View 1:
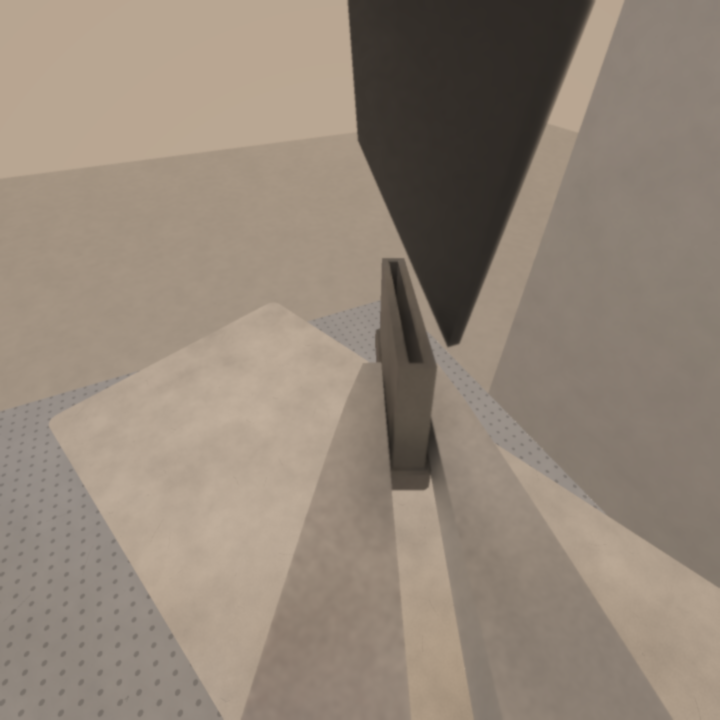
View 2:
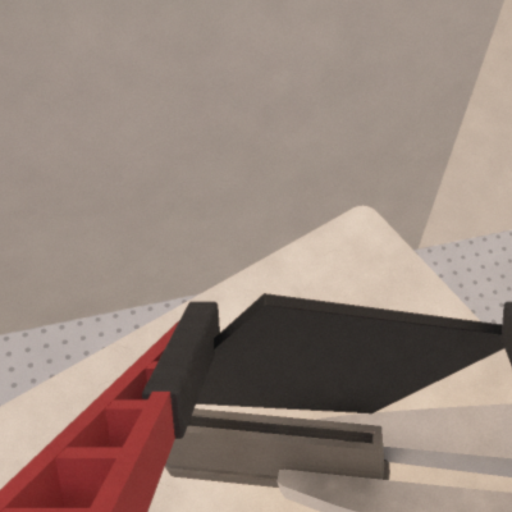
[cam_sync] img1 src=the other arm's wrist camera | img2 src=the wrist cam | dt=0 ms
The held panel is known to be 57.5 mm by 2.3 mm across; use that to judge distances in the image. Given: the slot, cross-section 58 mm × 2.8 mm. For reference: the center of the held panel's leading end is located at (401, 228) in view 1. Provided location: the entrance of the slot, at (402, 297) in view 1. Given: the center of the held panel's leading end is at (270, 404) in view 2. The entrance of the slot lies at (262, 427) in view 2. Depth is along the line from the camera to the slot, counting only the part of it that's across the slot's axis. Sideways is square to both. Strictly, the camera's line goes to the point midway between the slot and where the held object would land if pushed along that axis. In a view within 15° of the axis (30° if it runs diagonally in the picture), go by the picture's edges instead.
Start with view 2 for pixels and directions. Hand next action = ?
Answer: Tilt the held panel's tail end 28° to the left and 21° further from the camera, pivoting on its leading end. Roll it 15° clockwise, as seen from its tail end. Move the held panel 3.6 mm to the left and 3.7 mm further from the camera. Then guide it straight in.

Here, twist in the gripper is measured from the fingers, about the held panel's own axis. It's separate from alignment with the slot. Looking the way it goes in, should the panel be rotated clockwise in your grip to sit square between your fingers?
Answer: Yes

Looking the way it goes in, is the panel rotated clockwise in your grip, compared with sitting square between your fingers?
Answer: No

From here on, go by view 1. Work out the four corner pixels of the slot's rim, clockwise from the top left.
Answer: (388, 260), (398, 260), (424, 362), (408, 362)

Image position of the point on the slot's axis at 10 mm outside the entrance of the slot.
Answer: (404, 257)

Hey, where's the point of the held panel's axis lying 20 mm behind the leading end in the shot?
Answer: (405, 142)

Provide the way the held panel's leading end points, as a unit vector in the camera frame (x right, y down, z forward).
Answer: [0.06, 0.40, 0.92]

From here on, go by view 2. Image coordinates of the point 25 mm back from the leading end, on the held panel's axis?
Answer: (317, 373)

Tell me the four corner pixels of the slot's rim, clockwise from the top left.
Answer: (157, 412), (373, 432), (371, 442), (154, 421)

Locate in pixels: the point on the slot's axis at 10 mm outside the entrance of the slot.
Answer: (256, 410)

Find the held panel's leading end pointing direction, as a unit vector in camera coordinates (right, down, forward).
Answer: [-0.50, 0.33, 0.80]

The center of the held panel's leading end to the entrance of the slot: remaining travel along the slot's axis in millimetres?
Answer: 17.7 mm

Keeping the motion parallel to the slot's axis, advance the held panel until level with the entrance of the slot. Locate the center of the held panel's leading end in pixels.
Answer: (279, 434)

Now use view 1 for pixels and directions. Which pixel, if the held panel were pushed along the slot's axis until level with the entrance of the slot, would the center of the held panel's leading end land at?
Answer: (397, 306)
